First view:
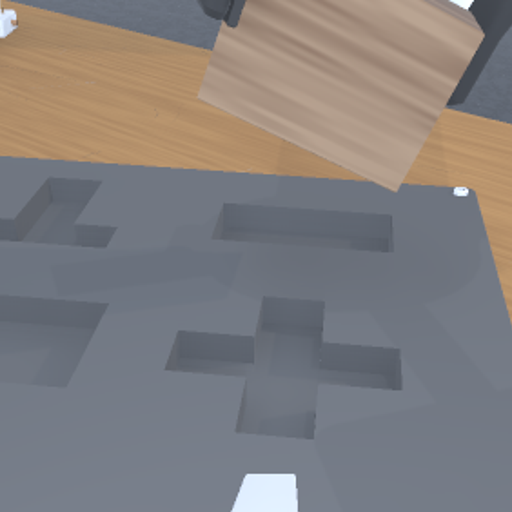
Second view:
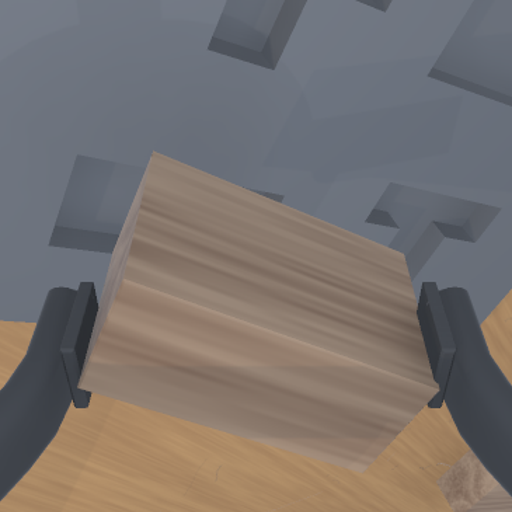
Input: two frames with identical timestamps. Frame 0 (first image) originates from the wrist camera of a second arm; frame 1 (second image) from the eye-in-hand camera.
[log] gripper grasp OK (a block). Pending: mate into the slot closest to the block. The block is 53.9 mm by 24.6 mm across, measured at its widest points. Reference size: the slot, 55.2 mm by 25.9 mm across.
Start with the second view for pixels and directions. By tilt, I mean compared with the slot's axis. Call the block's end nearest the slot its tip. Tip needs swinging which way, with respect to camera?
Toward the camera.
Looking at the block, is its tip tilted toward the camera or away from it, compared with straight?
away
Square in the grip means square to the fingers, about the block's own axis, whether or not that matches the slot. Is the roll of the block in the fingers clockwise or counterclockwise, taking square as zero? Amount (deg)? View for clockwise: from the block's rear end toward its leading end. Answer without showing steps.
25.1 deg clockwise
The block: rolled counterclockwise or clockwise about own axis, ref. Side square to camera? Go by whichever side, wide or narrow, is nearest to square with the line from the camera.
Clockwise
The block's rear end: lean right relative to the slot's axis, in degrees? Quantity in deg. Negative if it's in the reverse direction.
-16.6
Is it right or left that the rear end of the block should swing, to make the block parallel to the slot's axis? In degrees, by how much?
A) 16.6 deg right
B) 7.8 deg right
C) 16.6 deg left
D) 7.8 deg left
A
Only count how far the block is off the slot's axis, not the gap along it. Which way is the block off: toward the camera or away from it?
Toward the camera, 13.5 mm.
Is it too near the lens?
Yes
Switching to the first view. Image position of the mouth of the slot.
(304, 226)
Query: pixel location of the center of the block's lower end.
(301, 131)
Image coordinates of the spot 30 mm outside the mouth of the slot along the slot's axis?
(311, 127)
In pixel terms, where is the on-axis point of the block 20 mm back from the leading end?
(336, 52)
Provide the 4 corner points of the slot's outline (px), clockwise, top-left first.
(223, 202), (391, 214), (394, 252), (210, 239)
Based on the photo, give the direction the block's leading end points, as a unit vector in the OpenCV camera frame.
[-0.39, 0.67, 0.63]
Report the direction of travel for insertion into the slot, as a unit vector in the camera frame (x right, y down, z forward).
[-0.03, 0.73, 0.68]
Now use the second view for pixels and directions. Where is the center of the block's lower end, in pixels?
(258, 251)
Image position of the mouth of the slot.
(171, 219)
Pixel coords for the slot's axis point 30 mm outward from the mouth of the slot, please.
(206, 302)
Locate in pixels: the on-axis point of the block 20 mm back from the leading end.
(258, 315)
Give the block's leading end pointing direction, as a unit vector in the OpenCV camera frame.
[0.00, -0.67, 0.74]
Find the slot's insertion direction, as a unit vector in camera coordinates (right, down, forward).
[-0.34, -0.72, 0.60]
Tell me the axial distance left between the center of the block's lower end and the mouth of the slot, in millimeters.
35.5
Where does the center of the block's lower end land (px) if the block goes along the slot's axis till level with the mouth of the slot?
(207, 153)
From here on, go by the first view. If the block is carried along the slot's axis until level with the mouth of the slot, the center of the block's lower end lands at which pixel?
(294, 256)
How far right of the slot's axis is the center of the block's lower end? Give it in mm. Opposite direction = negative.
-2.5
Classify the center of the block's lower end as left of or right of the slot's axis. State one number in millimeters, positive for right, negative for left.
-2.5
